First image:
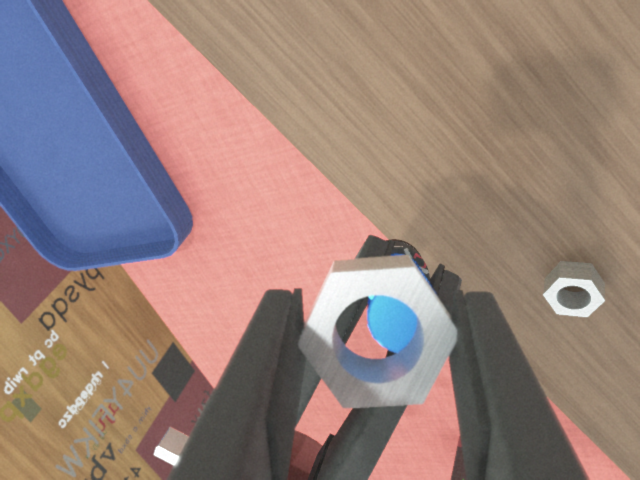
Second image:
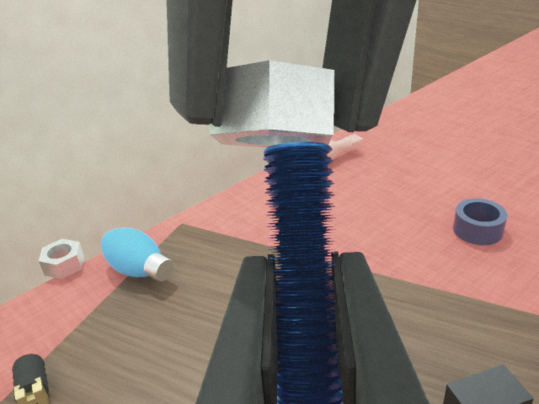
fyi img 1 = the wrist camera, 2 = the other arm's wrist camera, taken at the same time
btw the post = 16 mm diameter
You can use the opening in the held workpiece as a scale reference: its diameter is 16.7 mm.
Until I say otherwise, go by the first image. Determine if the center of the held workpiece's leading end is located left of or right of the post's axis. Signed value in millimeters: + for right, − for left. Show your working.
Leading end at [375, 319], post at [405, 317]
Gap along the axis ≈ 1.5 mm
Pushed straight on, it lands at [375, 317]
Its miss has a component of 29.1 px left
Scale that way ≈ 4.91 px/mm
Offset = 29.1 / 4.91 = 5.9 mm
Answer: -5.9
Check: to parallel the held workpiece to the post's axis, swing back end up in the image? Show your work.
Leading end at [375, 319]
10 mm back along its center line: [377, 333]
If it were straight, that would be at [375, 329]
The difference has a component of 4.0 px down in the image
At about 5.27 px/mm, that's 4.0 / 5.27 = 0.8 mm
Its back end leans asin(0.8 / 10) = 5° that way, so its leading end points up in the image
Answer: Yes
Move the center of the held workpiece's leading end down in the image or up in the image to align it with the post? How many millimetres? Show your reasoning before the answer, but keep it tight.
Leading end at [375, 319], post at [405, 317]
Gap along the axis ≈ 1.5 mm
Pushed straight on, it lands at [375, 317]
Its miss has a component of 0.8 px down in the image
Scale that way ≈ 4.82 px/mm
Offset = 0.8 / 4.82 = 0.2 mm
Answer: 0.2 mm up
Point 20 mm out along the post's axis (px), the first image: [410, 339]
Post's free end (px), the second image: [297, 148]
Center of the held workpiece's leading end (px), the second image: [272, 140]
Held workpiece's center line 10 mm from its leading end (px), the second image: [273, 95]
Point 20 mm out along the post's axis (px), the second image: [293, 61]
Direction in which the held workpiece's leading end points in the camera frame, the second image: [-0.01, 1.00, -0.01]
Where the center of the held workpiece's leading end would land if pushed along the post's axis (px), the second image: [273, 147]
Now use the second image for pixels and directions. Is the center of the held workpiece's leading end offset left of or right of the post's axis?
Left
